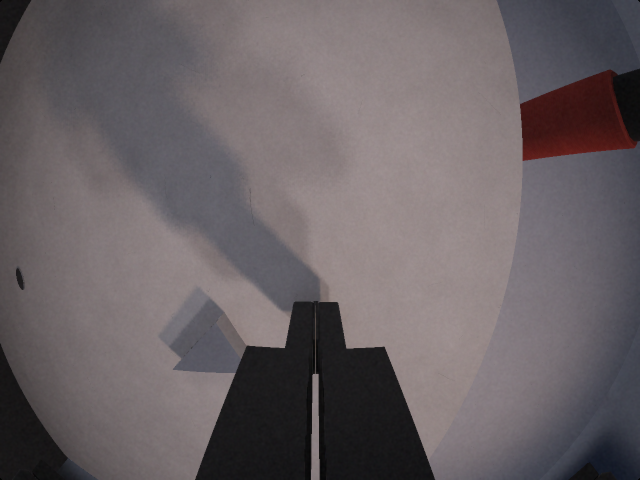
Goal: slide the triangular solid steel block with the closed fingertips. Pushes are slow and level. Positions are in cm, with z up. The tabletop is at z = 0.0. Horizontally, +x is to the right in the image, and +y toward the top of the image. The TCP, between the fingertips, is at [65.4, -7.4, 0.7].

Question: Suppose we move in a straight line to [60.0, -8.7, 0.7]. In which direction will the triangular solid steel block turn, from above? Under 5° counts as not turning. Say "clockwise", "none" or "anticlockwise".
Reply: anticlockwise
